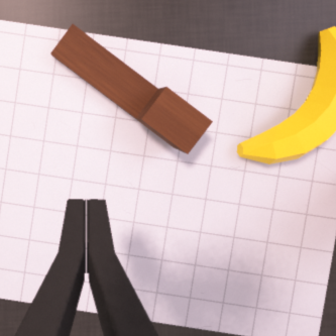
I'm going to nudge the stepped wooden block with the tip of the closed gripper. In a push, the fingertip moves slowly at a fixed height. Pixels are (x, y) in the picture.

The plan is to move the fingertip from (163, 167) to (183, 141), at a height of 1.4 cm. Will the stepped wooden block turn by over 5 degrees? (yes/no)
yes
